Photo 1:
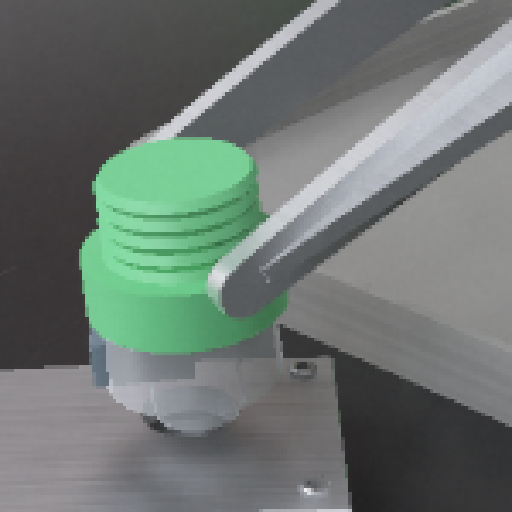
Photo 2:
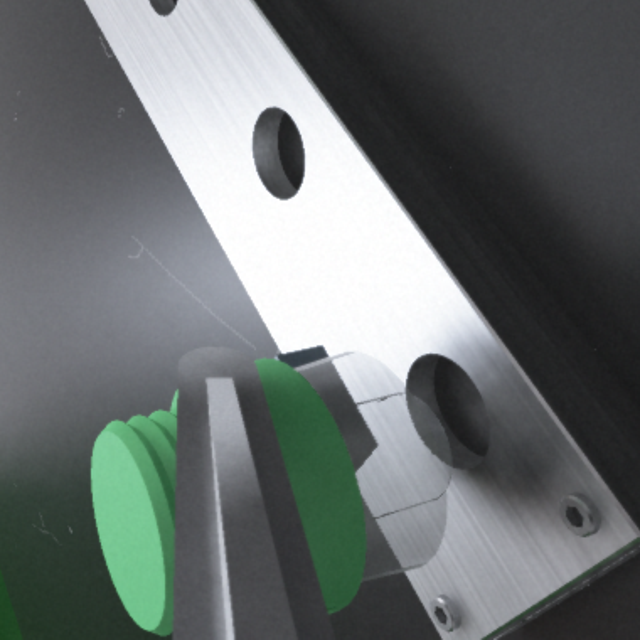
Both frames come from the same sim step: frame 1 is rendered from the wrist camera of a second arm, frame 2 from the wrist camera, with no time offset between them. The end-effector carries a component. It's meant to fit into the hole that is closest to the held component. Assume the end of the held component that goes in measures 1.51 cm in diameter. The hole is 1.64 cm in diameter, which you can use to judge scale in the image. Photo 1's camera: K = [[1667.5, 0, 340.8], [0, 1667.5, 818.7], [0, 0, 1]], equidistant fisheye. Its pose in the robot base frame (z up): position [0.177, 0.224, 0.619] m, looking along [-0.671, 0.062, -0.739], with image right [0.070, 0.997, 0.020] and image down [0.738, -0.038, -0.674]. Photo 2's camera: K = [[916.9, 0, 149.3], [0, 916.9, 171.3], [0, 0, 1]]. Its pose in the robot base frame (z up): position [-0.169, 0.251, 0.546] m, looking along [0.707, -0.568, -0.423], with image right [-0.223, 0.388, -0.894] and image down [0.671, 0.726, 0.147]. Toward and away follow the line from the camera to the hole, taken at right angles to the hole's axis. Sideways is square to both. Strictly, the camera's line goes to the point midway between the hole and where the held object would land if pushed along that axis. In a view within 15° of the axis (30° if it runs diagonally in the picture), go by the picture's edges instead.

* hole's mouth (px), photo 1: (189, 410)
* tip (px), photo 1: (198, 407)
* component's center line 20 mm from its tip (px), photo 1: (188, 306)
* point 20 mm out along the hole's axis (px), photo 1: (185, 310)
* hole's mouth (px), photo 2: (445, 410)
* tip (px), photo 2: (416, 445)
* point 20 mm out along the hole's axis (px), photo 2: (330, 449)
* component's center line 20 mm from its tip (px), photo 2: (297, 479)
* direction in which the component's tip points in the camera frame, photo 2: [0.91, -0.11, 0.39]
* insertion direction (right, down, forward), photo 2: [0.89, -0.15, 0.42]
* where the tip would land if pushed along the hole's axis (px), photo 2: (436, 438)
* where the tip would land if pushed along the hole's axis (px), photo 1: (199, 426)
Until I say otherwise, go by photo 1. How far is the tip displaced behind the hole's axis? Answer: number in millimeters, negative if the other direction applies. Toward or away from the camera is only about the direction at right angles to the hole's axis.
-4.9
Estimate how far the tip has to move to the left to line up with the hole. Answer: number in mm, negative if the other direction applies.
1.6
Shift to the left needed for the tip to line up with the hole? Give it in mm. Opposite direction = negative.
1.6
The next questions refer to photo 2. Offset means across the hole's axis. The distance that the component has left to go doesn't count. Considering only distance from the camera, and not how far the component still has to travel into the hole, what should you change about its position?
Move it closer to the camera
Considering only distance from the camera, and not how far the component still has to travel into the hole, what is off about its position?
It is too far from the camera
